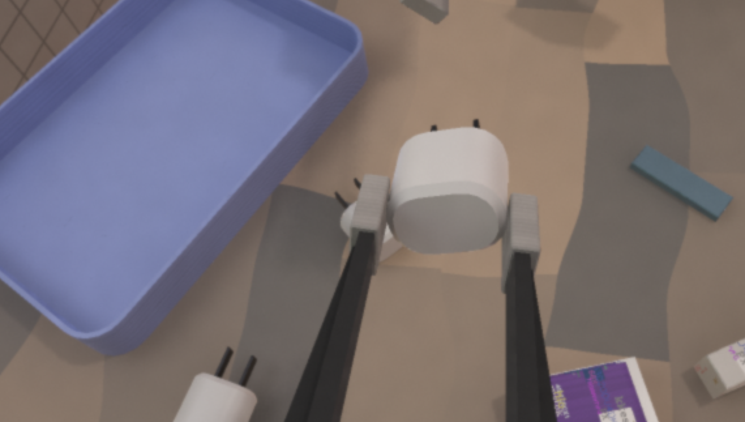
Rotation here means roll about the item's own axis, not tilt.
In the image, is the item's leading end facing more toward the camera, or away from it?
away
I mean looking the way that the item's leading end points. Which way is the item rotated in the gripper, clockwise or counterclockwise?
counterclockwise
